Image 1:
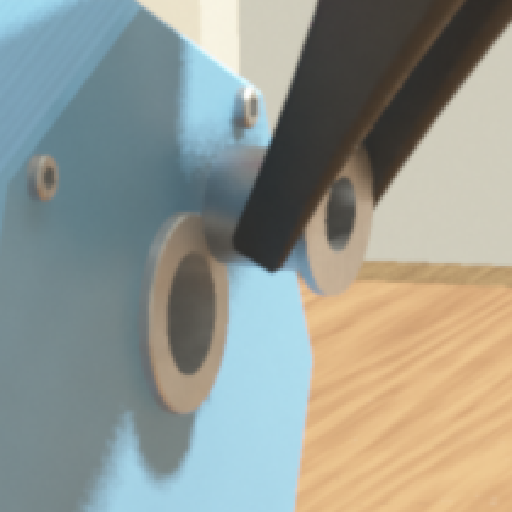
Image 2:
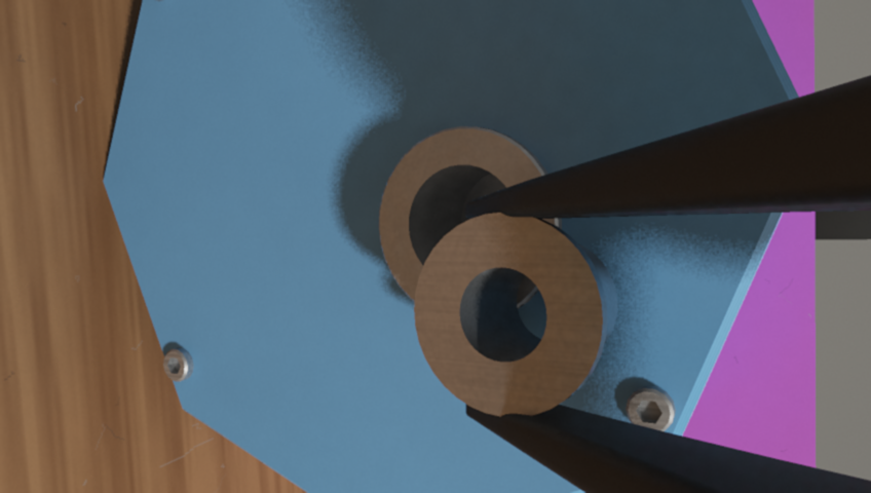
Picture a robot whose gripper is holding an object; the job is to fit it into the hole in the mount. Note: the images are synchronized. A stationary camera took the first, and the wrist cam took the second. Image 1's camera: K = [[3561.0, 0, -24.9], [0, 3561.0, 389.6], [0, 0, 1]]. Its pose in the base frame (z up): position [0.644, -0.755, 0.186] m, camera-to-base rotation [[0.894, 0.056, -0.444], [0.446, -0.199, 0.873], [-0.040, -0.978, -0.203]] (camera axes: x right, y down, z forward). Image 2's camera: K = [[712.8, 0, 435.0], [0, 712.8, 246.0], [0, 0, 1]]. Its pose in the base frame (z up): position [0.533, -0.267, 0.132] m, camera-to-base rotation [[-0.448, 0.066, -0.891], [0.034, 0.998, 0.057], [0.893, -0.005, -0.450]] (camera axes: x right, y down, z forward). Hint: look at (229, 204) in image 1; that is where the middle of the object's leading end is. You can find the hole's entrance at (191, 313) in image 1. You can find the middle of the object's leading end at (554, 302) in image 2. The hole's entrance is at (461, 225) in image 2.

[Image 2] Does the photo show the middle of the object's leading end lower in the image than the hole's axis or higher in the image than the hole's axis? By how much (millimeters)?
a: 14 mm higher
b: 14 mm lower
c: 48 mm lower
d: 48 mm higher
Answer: b
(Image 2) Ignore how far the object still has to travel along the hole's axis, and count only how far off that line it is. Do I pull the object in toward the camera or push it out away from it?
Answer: Push it out away from the camera, 12 mm.
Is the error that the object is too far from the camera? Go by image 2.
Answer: No
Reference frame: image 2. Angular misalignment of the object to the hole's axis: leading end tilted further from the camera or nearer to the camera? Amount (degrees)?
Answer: 2° nearer
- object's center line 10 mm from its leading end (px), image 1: (288, 209)
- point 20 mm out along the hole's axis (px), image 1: (314, 319)
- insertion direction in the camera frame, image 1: [-0.89, -0.06, 0.44]
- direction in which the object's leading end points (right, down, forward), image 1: [-0.87, -0.11, 0.48]
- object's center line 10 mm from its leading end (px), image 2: (528, 308)
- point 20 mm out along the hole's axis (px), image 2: (398, 231)
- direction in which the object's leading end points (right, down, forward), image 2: [0.49, -0.01, 0.87]
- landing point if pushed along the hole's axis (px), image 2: (557, 300)
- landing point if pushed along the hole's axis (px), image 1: (217, 203)
